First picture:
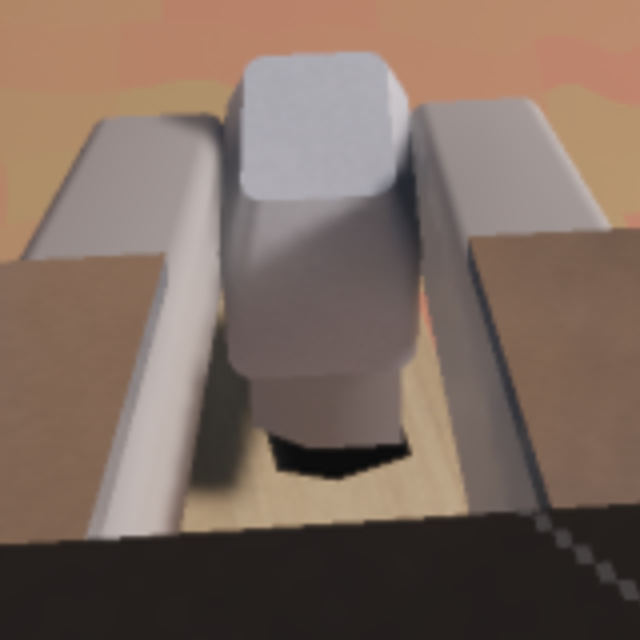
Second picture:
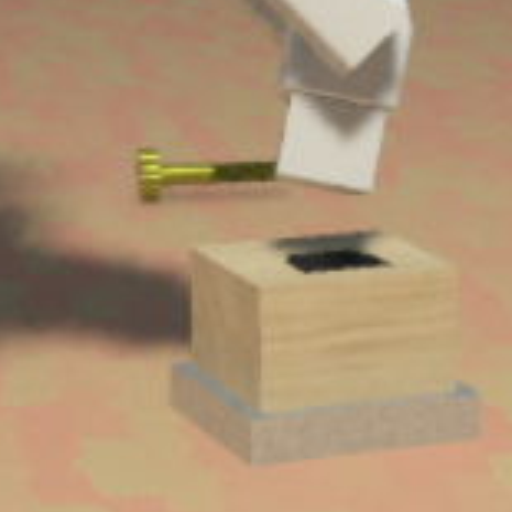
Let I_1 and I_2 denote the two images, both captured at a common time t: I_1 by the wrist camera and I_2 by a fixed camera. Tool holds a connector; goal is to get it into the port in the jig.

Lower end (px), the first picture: [325, 367]
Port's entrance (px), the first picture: [324, 392]
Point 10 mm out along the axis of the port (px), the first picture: [351, 352]
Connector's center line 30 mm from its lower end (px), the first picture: [317, 137]
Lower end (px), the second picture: [319, 185]
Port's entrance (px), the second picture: [333, 260]
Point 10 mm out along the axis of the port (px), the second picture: [333, 197]
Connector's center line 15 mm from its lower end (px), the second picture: [337, 91]
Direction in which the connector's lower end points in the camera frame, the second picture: [-0.19, 0.98, 0.03]
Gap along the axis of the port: 11 mm
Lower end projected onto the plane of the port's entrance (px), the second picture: [319, 257]
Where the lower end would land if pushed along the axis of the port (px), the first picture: [295, 412]

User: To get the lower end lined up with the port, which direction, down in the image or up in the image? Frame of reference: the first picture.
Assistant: Up

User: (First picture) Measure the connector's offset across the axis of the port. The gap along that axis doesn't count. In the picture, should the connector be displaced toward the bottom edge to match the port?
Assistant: No

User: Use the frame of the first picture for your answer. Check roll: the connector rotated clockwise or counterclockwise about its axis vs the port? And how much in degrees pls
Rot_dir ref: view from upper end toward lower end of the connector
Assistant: Clockwise, 18.6°

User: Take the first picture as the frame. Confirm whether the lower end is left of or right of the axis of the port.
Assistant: Left

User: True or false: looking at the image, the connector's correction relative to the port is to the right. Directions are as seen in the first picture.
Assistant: True

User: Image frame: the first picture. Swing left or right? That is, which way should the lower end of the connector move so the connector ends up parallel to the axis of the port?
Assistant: Left

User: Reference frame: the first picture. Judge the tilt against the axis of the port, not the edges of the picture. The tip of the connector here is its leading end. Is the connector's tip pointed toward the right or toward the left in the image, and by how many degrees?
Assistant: Toward the right, 15.5°

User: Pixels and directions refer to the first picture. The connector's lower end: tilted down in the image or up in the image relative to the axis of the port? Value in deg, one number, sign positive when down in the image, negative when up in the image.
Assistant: 11.4

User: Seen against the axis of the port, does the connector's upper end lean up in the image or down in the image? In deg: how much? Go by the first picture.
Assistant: Up, 11.4°

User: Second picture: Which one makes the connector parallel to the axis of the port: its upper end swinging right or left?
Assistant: Left

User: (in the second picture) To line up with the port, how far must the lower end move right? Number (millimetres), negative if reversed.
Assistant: 2

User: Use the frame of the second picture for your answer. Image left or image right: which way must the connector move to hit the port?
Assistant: Image right
